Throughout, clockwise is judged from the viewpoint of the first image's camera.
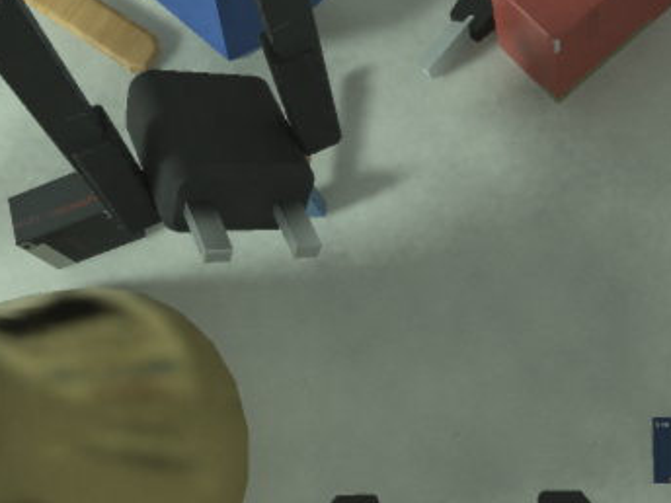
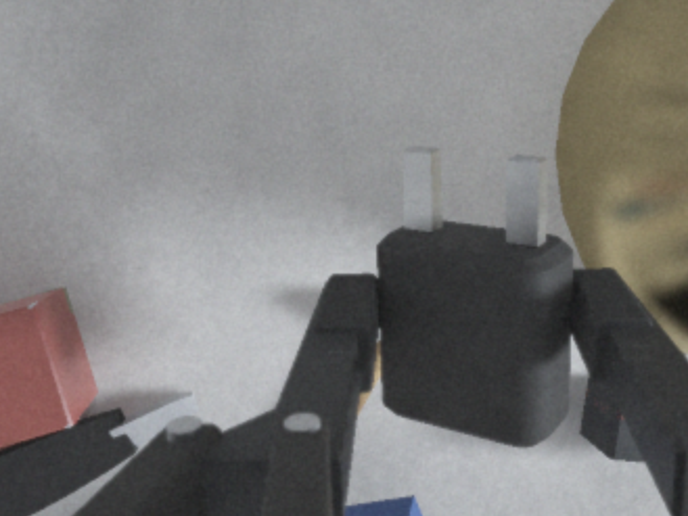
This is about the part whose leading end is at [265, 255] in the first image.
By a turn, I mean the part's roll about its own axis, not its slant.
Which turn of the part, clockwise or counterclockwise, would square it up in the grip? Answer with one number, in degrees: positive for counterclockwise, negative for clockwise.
30
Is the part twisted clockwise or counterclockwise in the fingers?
clockwise
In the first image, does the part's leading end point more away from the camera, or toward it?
toward
